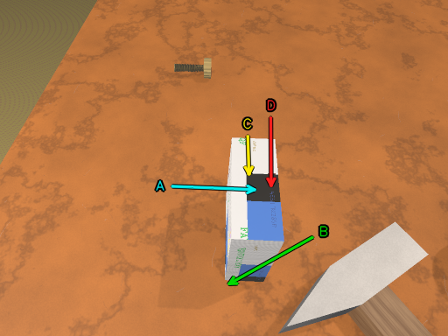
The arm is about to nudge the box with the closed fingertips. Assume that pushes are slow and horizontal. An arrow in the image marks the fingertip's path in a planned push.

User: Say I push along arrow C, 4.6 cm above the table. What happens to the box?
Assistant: It slides along with almost no turn.
